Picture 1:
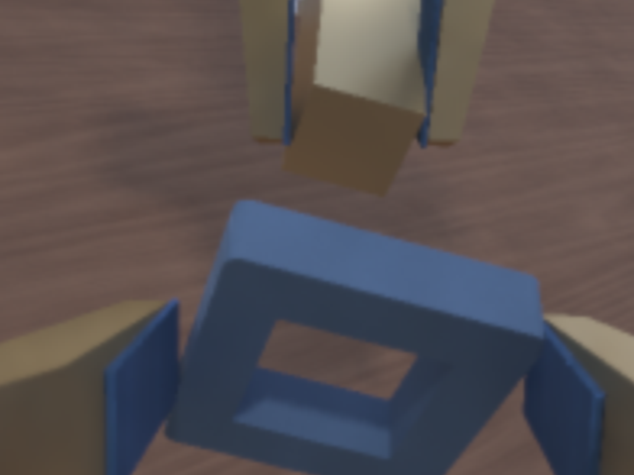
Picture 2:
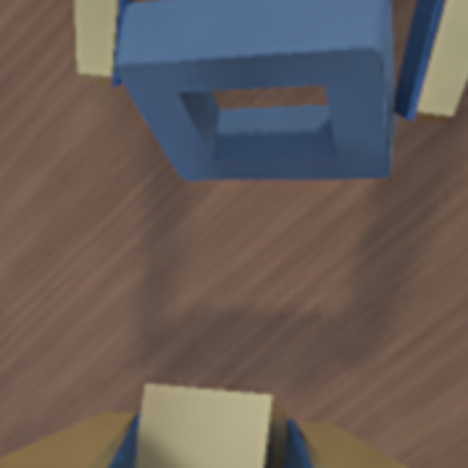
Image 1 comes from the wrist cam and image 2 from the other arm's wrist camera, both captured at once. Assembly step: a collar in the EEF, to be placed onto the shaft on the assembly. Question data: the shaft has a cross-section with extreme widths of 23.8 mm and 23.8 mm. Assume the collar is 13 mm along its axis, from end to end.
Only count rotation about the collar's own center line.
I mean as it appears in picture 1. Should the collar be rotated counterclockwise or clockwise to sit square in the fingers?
Counterclockwise
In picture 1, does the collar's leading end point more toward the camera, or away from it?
Away
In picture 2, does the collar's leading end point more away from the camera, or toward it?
Toward
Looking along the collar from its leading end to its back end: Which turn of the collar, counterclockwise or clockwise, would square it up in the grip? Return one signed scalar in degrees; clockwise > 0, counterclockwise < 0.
18
